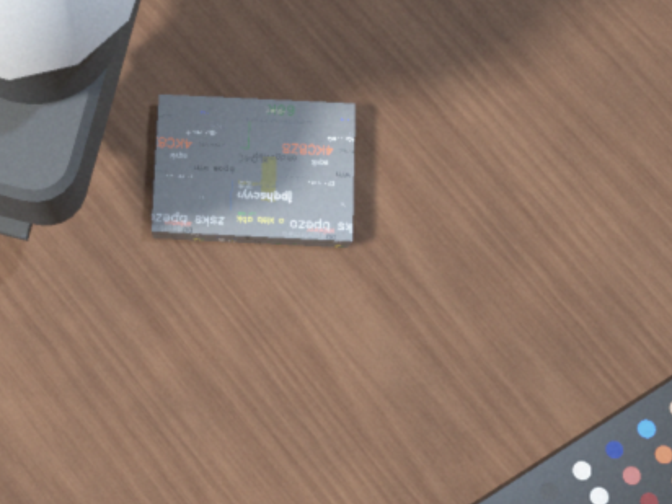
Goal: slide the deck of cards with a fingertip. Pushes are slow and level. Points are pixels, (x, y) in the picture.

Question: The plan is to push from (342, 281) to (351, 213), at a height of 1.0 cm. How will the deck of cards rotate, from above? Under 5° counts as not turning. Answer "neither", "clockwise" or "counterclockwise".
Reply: counterclockwise
